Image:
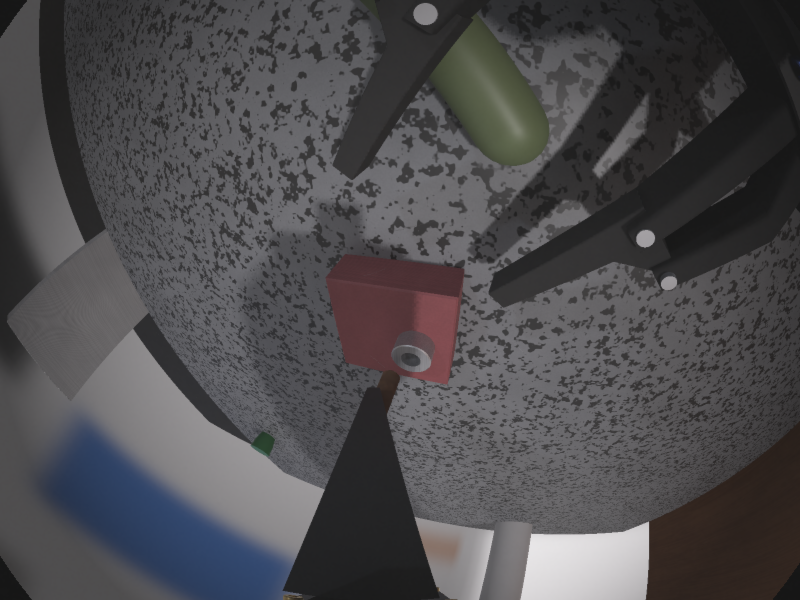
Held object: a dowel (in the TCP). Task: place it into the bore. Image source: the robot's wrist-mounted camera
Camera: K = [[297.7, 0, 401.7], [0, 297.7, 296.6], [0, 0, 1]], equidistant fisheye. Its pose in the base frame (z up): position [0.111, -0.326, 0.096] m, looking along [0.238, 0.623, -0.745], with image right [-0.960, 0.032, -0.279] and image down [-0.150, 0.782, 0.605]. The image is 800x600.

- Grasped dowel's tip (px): [392, 374]
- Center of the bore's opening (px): [410, 359]
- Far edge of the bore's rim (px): [408, 365]
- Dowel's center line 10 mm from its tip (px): [384, 394]
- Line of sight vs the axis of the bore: 52.4°
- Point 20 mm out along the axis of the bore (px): [395, 403]
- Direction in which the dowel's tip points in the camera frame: [0.28, -0.59, 0.76]
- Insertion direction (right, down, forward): [0.28, -0.61, 0.75]
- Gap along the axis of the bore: 2.9 mm
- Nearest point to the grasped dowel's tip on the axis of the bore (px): [408, 365]

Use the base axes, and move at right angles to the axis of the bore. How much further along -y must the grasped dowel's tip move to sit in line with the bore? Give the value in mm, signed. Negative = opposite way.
7.7

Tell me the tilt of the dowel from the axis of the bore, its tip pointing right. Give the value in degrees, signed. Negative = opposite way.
0.3

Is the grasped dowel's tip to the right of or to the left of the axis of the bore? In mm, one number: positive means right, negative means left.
-4.8

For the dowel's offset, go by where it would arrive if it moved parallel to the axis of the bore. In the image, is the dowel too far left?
Yes

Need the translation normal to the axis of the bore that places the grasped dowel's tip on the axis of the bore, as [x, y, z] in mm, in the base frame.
[-6.9, -7.7, 0.0]

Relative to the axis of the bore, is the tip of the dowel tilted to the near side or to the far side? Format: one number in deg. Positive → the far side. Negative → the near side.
1.0

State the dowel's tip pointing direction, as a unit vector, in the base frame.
[0.00, 0.02, -1.00]

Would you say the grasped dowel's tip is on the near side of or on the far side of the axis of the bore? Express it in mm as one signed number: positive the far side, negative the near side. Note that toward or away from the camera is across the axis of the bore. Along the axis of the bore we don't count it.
9.2

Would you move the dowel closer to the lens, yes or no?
Yes
